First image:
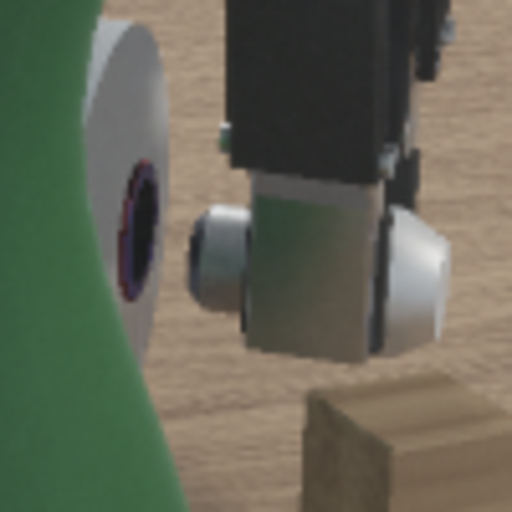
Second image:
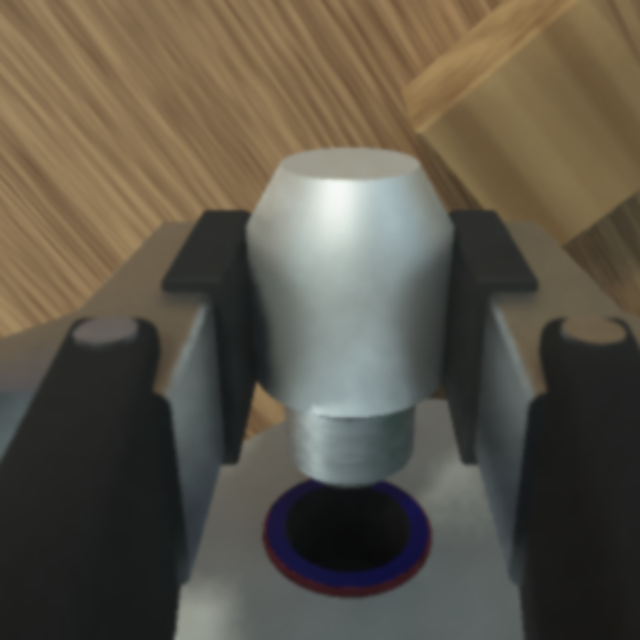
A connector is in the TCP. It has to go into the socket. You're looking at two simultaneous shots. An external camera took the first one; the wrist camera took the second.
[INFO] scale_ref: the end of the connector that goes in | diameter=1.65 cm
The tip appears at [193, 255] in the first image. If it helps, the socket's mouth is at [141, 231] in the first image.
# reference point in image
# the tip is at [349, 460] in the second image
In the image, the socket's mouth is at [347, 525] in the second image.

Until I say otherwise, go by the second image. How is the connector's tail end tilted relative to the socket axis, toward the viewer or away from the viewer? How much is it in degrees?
1° away
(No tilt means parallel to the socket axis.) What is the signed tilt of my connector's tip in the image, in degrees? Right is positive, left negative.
2°
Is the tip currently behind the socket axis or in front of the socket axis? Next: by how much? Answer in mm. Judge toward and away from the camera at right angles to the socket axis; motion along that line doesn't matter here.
2.8 mm behind
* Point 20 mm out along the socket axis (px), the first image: [266, 247]
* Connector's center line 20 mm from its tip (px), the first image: [319, 273]
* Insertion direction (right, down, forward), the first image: [-0.95, -0.07, 0.32]
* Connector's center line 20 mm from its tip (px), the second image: [349, 321]
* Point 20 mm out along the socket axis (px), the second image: [353, 396]
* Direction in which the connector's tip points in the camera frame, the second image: [0.00, 0.91, 0.42]
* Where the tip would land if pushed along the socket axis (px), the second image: [347, 510]
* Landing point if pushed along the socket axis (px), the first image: [141, 248]
